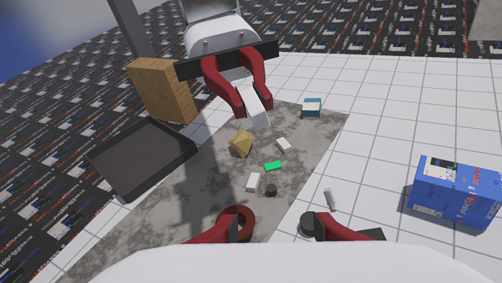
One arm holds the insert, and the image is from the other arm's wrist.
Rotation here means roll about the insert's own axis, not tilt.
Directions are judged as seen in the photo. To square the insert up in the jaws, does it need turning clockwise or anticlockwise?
clockwise
